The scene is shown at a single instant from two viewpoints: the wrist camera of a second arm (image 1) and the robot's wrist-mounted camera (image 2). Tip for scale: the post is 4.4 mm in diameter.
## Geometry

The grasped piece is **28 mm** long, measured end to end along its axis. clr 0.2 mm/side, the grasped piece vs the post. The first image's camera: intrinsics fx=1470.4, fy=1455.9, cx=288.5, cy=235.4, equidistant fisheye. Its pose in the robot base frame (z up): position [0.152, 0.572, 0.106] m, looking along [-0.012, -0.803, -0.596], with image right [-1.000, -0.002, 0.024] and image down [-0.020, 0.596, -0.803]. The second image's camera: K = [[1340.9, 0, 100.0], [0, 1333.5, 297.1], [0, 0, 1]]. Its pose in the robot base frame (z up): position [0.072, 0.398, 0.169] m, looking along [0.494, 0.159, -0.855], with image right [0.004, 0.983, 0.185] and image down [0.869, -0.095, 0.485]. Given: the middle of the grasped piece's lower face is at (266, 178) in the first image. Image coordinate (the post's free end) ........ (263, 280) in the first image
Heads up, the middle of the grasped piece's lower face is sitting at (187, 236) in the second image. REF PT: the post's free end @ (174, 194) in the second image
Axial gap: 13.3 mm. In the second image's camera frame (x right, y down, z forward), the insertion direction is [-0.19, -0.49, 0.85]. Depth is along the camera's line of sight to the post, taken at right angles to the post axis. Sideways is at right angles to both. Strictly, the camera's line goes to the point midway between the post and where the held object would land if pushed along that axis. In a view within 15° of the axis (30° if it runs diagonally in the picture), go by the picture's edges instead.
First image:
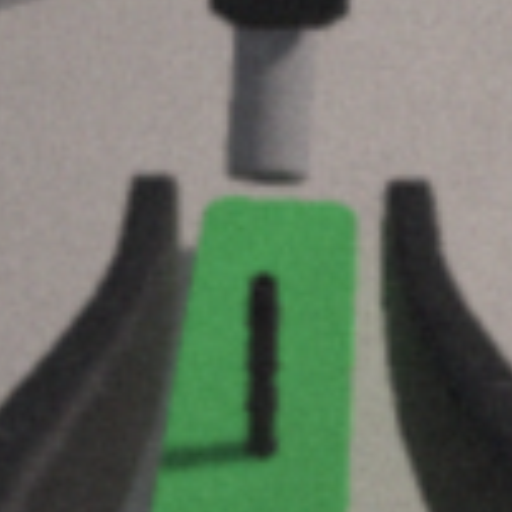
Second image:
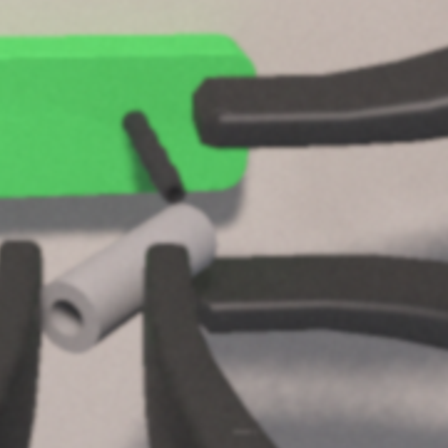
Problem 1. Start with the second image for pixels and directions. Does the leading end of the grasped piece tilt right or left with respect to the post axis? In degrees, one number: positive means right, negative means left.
37
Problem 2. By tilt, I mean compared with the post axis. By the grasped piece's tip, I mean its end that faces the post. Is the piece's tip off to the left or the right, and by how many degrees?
The right, 37°
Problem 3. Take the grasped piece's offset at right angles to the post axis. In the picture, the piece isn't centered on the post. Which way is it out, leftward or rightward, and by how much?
Leftward, 1 mm
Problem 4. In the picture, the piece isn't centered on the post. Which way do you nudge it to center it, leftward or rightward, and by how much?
Rightward, 1 mm
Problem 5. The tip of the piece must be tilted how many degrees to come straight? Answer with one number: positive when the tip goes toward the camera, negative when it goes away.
+26°
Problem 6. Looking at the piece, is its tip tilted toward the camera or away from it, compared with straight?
away
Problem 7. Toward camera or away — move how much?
1 mm away from the camera.
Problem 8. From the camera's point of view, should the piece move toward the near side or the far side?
Toward the far side.
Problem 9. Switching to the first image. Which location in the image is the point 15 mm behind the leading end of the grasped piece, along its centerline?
(274, 47)
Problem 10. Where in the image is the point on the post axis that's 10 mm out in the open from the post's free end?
(265, 210)
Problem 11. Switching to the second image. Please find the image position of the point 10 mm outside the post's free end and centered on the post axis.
(192, 225)
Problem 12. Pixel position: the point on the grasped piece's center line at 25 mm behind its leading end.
(80, 308)
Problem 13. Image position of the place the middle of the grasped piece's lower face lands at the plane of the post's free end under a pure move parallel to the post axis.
(165, 194)
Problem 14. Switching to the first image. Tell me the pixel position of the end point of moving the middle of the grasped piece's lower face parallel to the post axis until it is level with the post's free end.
(264, 273)
